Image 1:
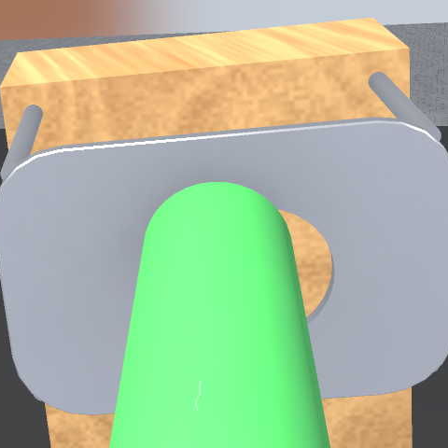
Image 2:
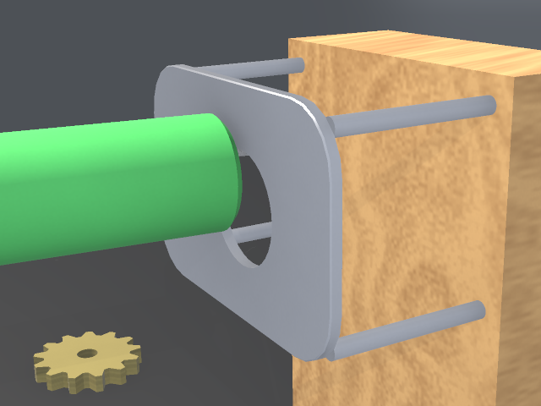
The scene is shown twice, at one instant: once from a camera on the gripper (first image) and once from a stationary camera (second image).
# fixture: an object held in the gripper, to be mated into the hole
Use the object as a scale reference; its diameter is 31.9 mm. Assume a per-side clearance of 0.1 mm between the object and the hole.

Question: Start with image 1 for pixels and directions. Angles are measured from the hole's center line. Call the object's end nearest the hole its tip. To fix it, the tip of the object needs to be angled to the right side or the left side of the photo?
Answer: It needs to be angled to the left side.
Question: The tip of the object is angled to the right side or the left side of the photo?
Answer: It is angled to the right side.
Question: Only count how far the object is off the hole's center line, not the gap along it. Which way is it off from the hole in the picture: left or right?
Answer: Left
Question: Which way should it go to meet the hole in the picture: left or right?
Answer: Right
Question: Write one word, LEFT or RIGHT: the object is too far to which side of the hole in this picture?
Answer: LEFT
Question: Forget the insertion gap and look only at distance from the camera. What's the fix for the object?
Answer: Move it away from the camera.
